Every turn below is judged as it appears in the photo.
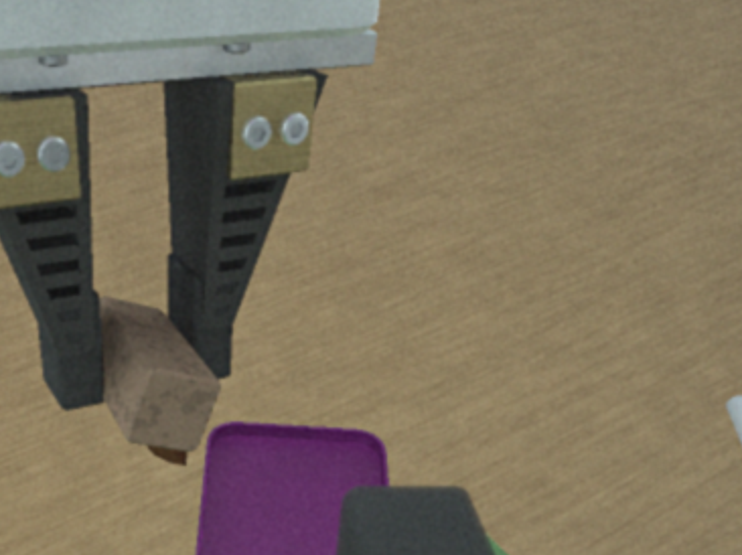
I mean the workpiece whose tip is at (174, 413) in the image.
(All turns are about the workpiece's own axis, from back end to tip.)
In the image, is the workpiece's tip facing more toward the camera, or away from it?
toward
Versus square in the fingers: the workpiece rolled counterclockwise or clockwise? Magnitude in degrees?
clockwise, 21 degrees
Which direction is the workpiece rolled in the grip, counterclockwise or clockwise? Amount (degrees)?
clockwise, 21 degrees
